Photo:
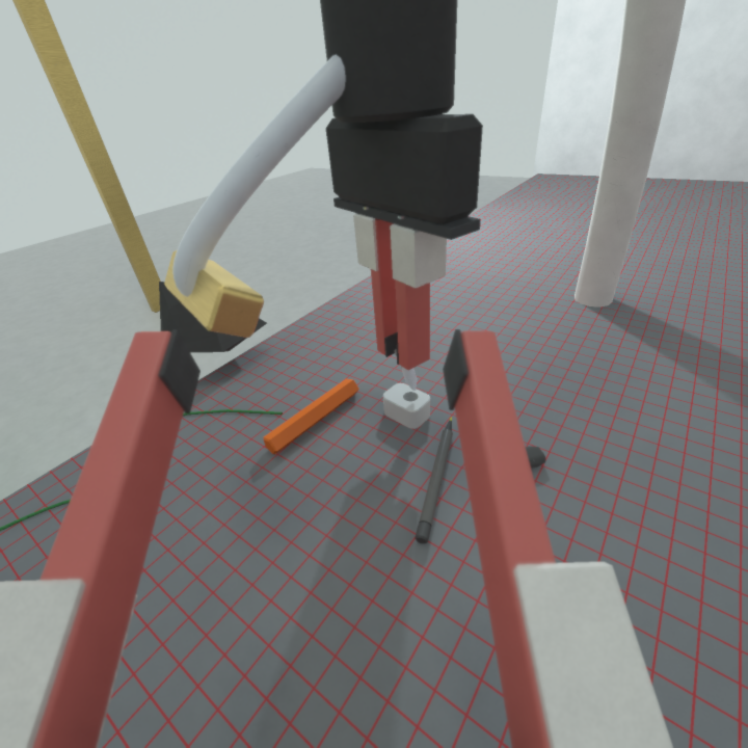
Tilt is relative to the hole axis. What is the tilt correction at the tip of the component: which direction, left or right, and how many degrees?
Left, 15°
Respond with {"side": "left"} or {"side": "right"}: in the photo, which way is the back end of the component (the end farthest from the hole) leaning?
{"side": "left"}
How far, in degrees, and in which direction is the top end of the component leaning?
15° to the left
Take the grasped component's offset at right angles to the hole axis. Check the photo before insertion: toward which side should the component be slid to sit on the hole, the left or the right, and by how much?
The left, 3.2 mm
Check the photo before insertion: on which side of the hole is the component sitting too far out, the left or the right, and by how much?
The right, 3.2 mm
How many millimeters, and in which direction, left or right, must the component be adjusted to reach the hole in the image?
3.2 mm, left
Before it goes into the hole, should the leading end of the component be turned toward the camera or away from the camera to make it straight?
away
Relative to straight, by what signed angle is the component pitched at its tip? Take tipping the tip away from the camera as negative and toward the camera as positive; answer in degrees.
+12°
